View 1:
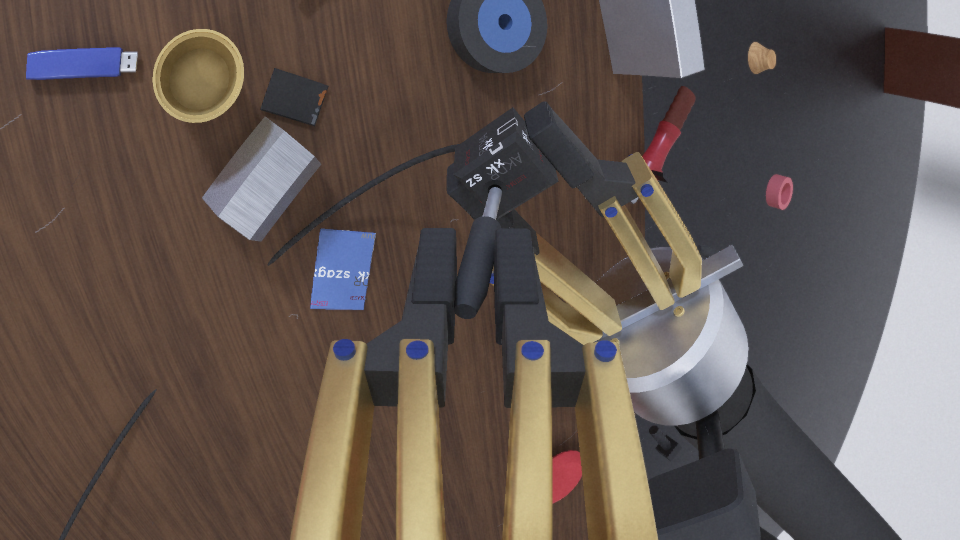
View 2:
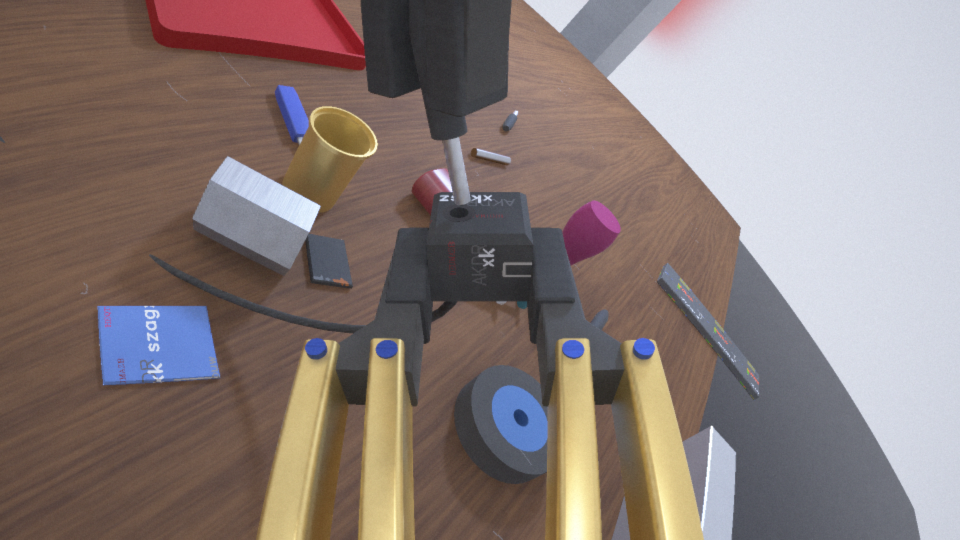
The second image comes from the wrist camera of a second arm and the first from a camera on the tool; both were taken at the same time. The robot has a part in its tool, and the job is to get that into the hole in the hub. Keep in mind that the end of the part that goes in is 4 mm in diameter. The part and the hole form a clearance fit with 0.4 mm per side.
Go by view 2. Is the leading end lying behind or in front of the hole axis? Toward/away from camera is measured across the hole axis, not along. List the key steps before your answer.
View 2: leading end at [463, 203], hole at [459, 212]
View 1: leading end at [496, 191], hole at [494, 190]
Let g be the gap along the axis, d the offset away from view 2's camera, and s the offset to the right in view 2
s ≈ 1.0 mm
In view 2 it looks 2.3 mm out along the axis: 0.85 g + 0.53 d = 2.3
In view 1 it looks 0.3 mm out along the axis: 0.55 g - 0.66 d - 0.51 s = 0.3
Solving: g = 2.3 mm, d = 0.7 mm
Answer: behind
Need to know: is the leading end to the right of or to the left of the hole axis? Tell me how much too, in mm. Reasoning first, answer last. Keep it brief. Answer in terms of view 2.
Leading end at [463, 203], hole at [459, 212]
Gap along the axis ≈ 2.3 mm
Pushed straight in, it lands at [463, 211]
Its miss has a component of 4.3 px to the right
Scale that way ≈ 4.1 px/mm
Offset = 4.3 / 4.1 = 1.0 mm
Answer: 1.0 mm right
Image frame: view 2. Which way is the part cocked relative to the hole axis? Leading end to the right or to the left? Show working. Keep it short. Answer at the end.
Leading end at [463, 203]
30 mm back along its center line: [439, 83]
If it were straight, that would be at [460, 84]
The difference has a component of 21.5 px to the left
At about 4.63 px/mm, that's 21.5 / 4.63 = 4.6 mm
Its tail end leans asin(4.6 / 30) = 9° that way, so its leading end points to the right
Answer: right
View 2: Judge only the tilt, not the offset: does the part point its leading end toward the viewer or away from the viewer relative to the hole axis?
toward
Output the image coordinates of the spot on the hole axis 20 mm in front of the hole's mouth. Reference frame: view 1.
[496, 229]
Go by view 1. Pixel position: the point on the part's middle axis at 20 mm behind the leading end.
[485, 232]
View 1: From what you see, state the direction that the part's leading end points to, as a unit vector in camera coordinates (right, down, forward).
[0.17, -0.69, 0.70]
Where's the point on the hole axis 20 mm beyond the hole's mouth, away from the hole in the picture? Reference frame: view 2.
[457, 137]
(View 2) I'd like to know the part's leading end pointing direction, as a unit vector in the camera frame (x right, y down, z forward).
[0.16, 0.82, 0.55]
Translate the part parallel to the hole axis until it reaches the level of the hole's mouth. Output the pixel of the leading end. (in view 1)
[495, 187]
